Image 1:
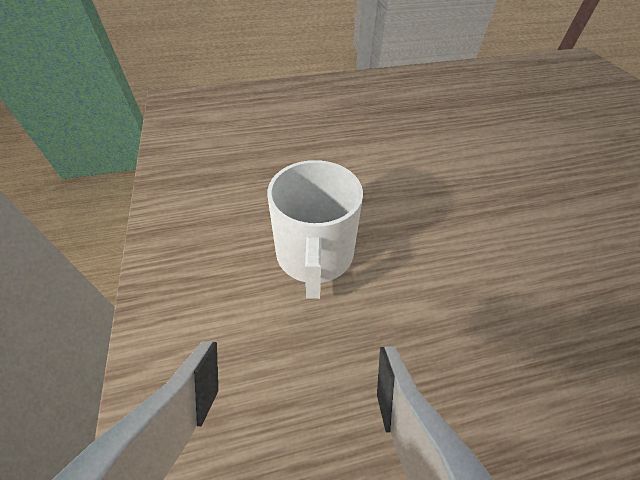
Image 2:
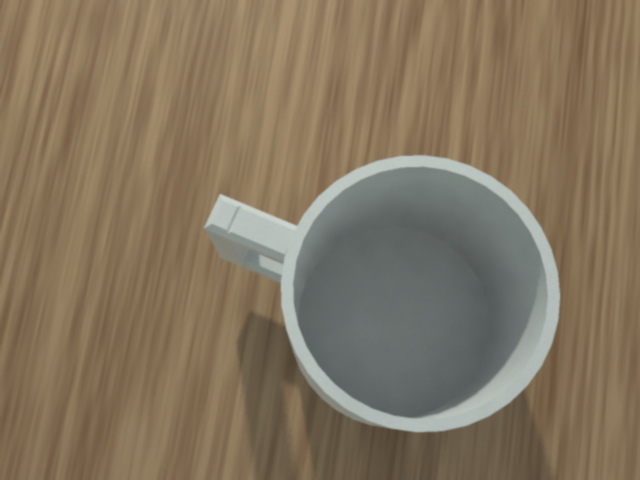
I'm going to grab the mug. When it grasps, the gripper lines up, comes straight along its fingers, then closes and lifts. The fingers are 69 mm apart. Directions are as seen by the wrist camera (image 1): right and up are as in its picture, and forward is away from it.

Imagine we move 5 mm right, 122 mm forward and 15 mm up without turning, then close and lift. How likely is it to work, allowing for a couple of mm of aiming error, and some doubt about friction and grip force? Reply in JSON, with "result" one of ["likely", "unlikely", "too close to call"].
{"result": "too close to call"}

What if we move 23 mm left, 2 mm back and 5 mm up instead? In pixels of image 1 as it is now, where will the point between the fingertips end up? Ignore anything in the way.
[243, 358]

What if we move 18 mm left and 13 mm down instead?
[255, 398]

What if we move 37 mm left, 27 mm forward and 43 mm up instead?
[228, 264]

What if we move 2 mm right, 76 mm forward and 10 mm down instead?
[309, 340]

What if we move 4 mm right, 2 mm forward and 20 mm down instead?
[307, 412]

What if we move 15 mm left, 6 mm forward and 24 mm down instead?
[266, 417]
